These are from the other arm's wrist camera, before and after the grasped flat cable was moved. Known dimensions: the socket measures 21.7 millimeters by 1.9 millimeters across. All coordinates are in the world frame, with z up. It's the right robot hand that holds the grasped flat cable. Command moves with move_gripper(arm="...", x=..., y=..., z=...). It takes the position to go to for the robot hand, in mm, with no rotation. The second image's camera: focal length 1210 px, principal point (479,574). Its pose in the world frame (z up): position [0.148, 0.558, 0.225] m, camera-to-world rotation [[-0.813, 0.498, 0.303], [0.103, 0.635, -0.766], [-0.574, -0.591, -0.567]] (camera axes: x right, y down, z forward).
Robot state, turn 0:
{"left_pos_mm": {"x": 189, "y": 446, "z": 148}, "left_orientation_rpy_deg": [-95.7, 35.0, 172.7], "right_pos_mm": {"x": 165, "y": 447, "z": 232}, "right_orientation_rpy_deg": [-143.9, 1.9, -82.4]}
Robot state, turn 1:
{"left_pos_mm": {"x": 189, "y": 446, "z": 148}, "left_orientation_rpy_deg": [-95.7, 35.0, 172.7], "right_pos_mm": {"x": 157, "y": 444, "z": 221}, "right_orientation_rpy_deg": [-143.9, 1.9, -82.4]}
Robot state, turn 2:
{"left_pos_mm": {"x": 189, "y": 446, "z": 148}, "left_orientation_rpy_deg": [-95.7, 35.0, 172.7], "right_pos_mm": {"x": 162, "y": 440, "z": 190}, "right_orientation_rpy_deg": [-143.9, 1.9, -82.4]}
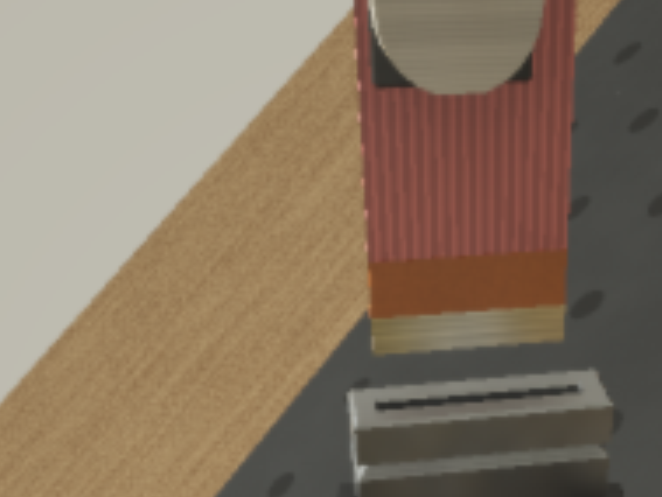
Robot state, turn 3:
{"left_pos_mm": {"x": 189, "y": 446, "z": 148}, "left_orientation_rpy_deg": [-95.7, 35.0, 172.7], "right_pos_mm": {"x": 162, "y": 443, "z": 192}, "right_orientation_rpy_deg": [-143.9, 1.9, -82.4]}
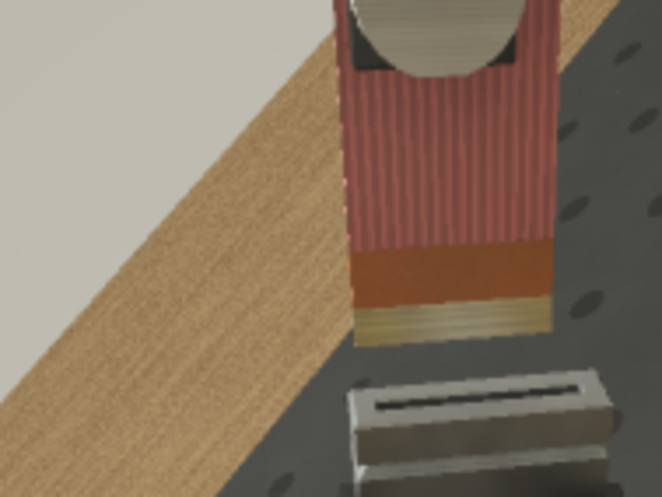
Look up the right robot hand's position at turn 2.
{"x": 162, "y": 440, "z": 190}
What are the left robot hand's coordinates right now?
{"x": 189, "y": 446, "z": 148}
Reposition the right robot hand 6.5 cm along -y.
move_gripper(arm="right", x=162, y=378, z=192)
